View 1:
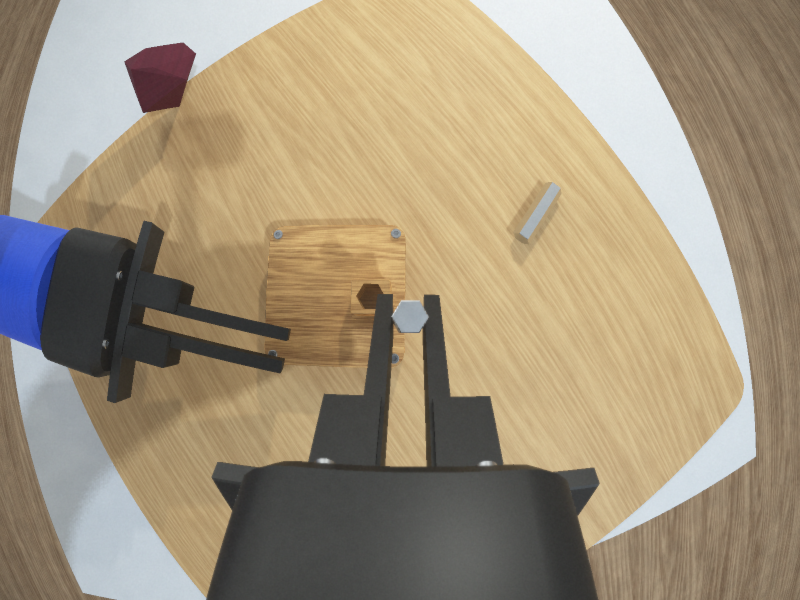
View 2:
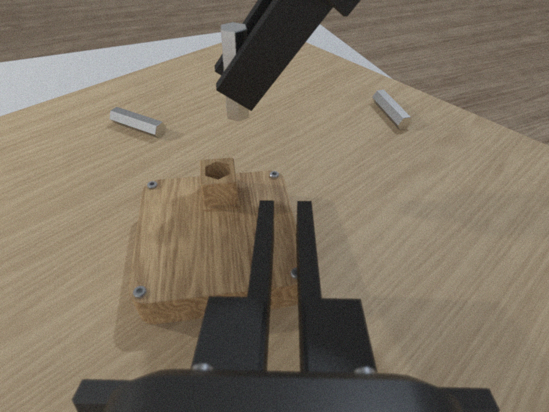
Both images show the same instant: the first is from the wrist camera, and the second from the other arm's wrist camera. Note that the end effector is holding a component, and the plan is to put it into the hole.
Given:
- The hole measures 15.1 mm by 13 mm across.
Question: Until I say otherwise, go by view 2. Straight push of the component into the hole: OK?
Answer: No. Swing the component's back end 2° towards the camera, pivoting on its tip. Shift the component 13.1 mm left and 18.6 mm towards the camera. Then guide it straight in.
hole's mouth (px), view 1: (370, 296)
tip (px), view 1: (406, 320)
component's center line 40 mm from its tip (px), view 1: (409, 317)
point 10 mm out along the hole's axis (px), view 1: (368, 294)
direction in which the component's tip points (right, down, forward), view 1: [-0.02, 0.08, 1.00]
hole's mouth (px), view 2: (217, 170)
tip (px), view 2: (237, 115)
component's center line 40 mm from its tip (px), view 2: (234, 36)
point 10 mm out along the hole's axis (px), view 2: (215, 155)
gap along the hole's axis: 20.5 mm
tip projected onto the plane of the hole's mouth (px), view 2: (239, 147)
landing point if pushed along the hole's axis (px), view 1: (406, 322)
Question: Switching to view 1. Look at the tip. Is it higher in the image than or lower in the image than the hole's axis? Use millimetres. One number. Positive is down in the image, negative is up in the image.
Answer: 13.5
